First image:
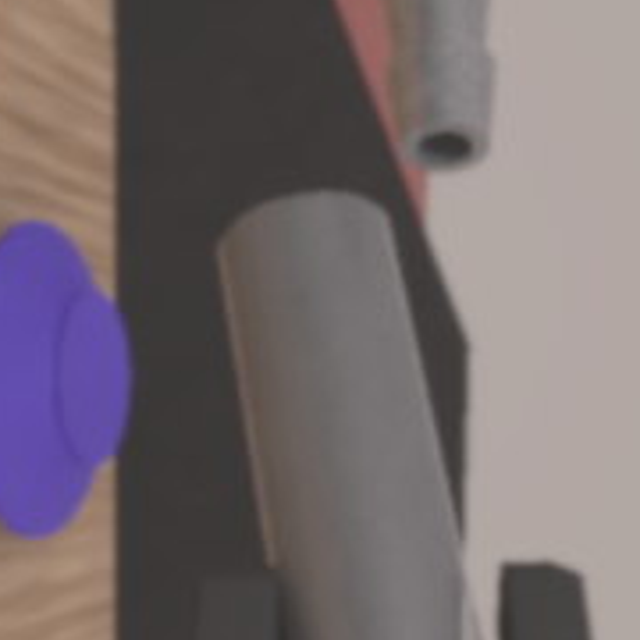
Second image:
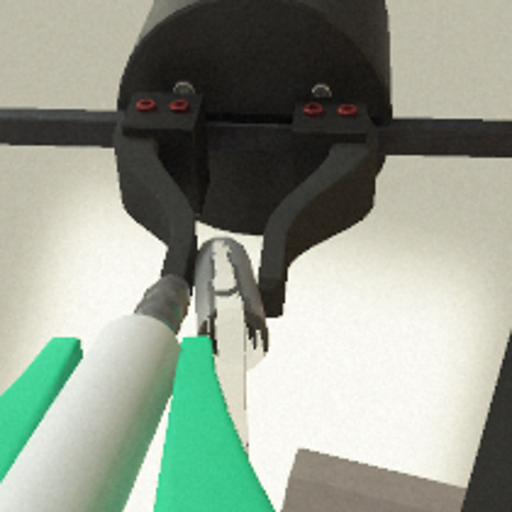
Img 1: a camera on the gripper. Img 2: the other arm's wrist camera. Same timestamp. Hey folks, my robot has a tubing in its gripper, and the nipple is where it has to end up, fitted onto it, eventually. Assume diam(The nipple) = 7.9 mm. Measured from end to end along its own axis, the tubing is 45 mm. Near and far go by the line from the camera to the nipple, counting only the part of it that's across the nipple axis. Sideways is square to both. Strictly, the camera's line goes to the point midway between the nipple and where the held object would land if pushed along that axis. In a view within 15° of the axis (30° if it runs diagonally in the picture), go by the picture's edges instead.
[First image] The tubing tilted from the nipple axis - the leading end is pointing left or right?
Left

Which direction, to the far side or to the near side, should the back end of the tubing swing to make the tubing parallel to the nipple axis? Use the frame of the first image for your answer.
Near side

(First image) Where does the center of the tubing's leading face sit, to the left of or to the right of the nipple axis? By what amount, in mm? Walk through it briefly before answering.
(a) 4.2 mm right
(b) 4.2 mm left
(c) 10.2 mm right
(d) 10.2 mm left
Leading end at [302, 235], nipple at [444, 148]
Gap along the axis ≈ 1.2 mm
Pushed straight on, it lands at [302, 221]
Its miss has a component of 143.5 px left
Scale that way ≈ 14.08 px/mm
Offset = 143.5 / 14.08 = 10.2 mm
=> d

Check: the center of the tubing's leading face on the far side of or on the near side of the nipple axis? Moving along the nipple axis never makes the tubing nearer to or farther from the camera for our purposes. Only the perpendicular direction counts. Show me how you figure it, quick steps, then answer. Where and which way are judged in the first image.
The first image: leading end at [302, 235], nipple at [444, 148]
The second image: leading end at [233, 340], nipple at [172, 291]
Let g be the gap along the axis, d the offset away from the first image's camera, and s the offset to the right in the first image
s ≈ -10.2 mm
In the first image it looks 5.7 mm out along the axis: 0.83 g + 0.55 d + 0.03 s = 5.7
In the second image it looks -2.7 mm out along the axis: 0.38 g - 0.82 d - 0.43 s = -2.7
Solving: g = 1.2 mm, d = 9.2 mm
=> Far side
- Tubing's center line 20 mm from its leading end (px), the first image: [352, 492]
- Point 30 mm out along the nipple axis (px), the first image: [467, 577]
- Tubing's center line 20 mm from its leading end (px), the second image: [228, 305]
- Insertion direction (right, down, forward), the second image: [-0.06, 0.32, -0.95]
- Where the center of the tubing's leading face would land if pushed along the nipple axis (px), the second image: [232, 343]
